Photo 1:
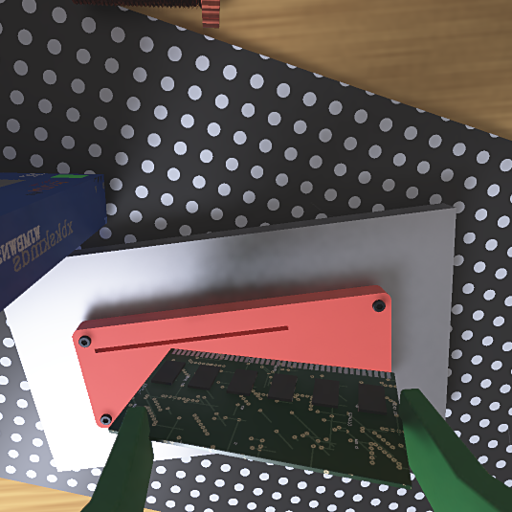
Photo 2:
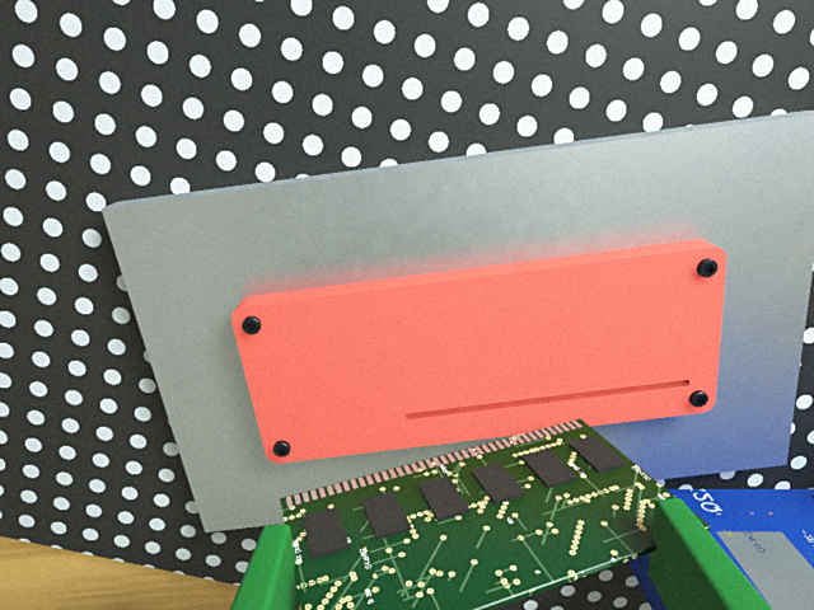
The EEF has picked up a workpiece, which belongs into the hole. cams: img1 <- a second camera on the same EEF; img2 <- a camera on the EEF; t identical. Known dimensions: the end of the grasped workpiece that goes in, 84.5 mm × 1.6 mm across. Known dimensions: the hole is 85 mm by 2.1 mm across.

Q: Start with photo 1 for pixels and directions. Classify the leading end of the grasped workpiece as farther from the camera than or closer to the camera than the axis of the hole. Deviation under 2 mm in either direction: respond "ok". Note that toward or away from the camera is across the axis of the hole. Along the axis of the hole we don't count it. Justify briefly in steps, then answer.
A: Photo 1: leading end at [273, 360], hole at [191, 339]
Photo 2: leading end at [442, 457], hole at [546, 399]
Let g be the gap along the axis, d the offset away from photo 1's camera, and s the offset to the right in photo 1
s ≈ 33.1 mm
In photo 1 it looks 3.9 mm out along the axis: 0.51 g + 0.85 d - 0.16 s = 3.9
In photo 2 it looks 2.6 mm out along the axis: 0.55 g - 0.75 d - 0.36 s = 2.6
Solving: g = 22.6 mm, d = -2.8 mm
So: Closer
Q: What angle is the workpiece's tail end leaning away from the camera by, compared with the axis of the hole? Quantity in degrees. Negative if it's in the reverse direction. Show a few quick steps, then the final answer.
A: If it were straight, the workpiece would be seen about 34° from end-on
It's seen about 35° from end-on
Its tail end leans 35 - 34 = 1° farther from the camera, so its leading end points closer to the camera
So: 1
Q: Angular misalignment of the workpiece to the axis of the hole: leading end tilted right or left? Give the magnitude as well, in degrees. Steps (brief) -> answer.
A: Leading end at [273, 360]
30 mm back along its center line: [255, 415]
If it were straight, that would be at [285, 416]
The difference has a component of 29.6 px left
At about 3.25 px/mm, that's 29.6 / 3.25 = 9.1 mm
Its tail end leans asin(9.1 / 30) = 18° that way, so its leading end points right
So: 18 degrees right
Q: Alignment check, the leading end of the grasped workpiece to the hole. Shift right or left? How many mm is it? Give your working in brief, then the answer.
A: Leading end at [273, 360], hole at [191, 339]
Gap along the axis ≈ 22.6 mm
Pushed straight in, it lands at [267, 331]
Its miss has a component of 76.3 px right
Scale that way ≈ 2.3 px/mm
Offset = 76.3 / 2.3 = 33.2 mm
So: 33.2 mm left
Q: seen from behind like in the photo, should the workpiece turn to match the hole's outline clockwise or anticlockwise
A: anticlockwise
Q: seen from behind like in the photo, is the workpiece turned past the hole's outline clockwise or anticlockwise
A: clockwise
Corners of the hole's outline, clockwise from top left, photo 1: [97, 348], [284, 326], [285, 330], [98, 352]
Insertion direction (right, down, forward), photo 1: [-0.01, -0.31, 0.95]
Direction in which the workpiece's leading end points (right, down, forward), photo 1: [0.29, -0.32, 0.90]
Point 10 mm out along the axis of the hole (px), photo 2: [555, 417]
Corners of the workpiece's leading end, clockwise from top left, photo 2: [288, 495], [574, 419], [573, 424], [288, 501]
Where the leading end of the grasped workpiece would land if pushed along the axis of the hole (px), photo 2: [436, 411]
